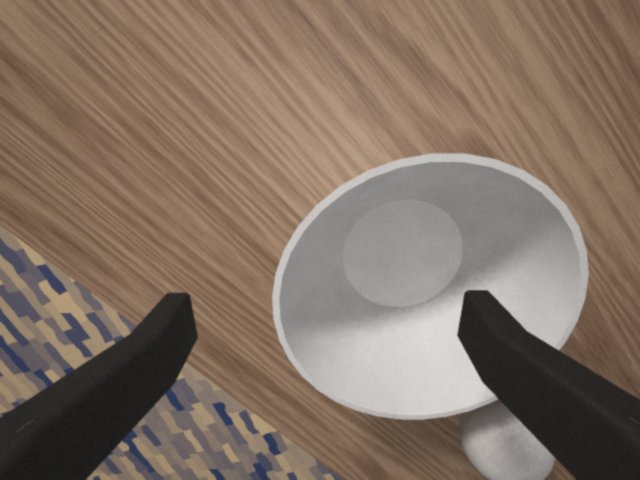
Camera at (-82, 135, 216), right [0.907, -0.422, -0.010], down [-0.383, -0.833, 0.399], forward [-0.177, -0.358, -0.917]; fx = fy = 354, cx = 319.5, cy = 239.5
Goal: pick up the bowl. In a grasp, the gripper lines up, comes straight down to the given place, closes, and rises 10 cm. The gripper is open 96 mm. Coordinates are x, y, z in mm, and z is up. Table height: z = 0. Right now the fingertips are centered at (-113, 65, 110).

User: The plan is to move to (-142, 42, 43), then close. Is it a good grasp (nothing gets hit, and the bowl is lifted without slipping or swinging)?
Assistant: No.

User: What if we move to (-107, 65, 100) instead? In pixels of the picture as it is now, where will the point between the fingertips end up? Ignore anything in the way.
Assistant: (339, 296)

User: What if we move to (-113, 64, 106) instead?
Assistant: (327, 313)

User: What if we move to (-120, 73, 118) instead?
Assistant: (296, 319)

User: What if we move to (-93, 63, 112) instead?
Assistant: (380, 304)
